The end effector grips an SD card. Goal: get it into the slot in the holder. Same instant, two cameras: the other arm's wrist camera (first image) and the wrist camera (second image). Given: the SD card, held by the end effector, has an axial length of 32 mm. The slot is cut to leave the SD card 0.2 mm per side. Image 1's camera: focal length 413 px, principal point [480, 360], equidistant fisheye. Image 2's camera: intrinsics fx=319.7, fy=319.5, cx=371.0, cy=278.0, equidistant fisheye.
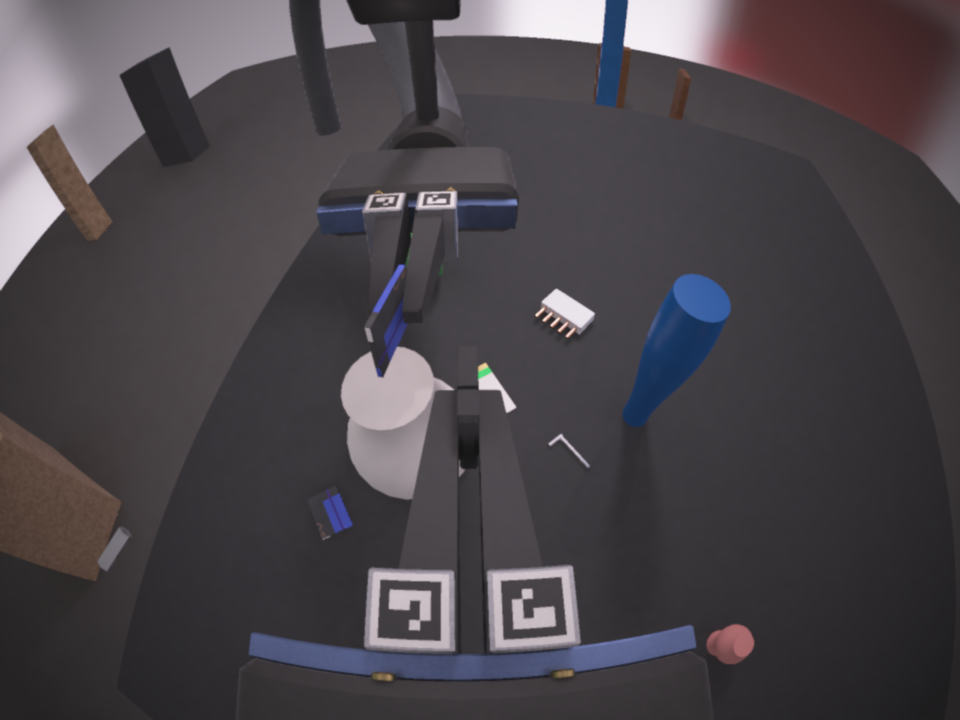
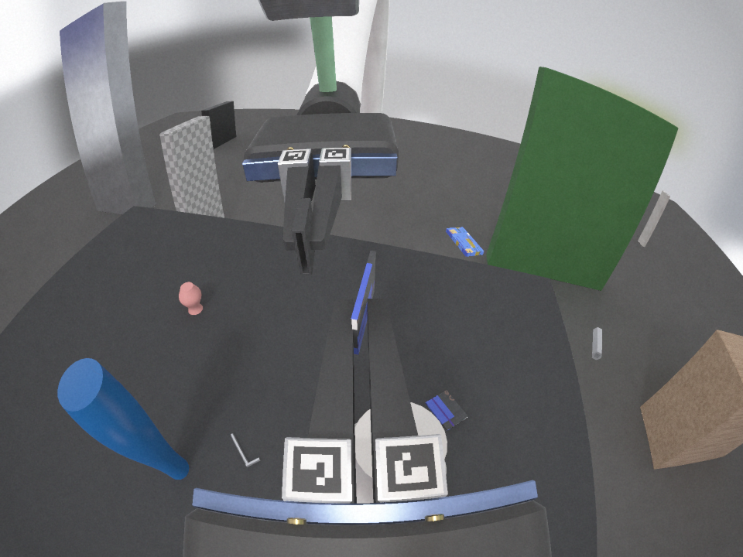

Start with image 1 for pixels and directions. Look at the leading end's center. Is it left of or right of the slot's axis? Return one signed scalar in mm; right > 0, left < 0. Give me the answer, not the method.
-29.5

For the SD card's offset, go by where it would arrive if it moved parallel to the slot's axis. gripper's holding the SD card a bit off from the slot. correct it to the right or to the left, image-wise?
to the right

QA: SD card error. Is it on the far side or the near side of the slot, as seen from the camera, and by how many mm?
Far side, 5.2 mm

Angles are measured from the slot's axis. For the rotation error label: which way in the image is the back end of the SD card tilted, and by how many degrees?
Right, 13°

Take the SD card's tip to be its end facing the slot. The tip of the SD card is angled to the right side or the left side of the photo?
It is angled to the left side.

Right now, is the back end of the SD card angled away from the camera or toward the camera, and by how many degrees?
Toward the camera, 3 degrees

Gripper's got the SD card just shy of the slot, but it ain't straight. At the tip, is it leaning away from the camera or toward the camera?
Away
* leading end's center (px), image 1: [374, 354]
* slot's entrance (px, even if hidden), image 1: [467, 377]
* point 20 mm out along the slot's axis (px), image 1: [467, 329]
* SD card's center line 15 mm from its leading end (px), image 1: [389, 322]
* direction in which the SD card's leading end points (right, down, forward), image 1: [-0.20, 0.74, -0.64]
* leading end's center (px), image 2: [372, 271]
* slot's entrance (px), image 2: [302, 254]
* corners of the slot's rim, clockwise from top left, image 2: [295, 233], [301, 233], [308, 273], [303, 273]
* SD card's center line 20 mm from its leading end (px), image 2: [362, 311]
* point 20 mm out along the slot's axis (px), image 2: [296, 290]
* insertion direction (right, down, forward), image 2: [-0.04, -0.76, 0.65]
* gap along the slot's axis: 10.1 mm
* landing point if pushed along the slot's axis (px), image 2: [371, 254]
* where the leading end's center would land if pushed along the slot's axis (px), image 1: [369, 379]
